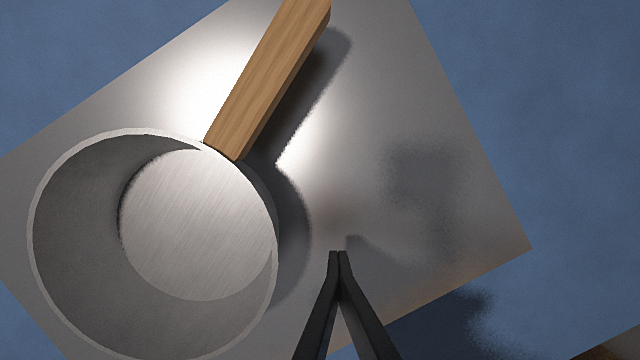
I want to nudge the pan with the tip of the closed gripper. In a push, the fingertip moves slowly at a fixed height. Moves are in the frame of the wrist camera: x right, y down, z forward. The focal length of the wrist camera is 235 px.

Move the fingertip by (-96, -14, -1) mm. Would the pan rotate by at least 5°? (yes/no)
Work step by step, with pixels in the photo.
The push goes from (337, 265) to (187, 244).
In the photo, it goes mostly left.
The center of mass is at (189, 228). Projected to the push's height, it's at (169, 240).
The push's line passes through the center of mass.
Pushing left, through the center of mass, slides it with almost no turn.
Answer: no

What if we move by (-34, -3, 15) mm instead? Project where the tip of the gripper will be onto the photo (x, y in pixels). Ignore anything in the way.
(287, 253)

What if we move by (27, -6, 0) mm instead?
(379, 255)

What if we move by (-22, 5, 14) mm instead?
(304, 266)

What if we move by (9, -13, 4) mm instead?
(350, 244)
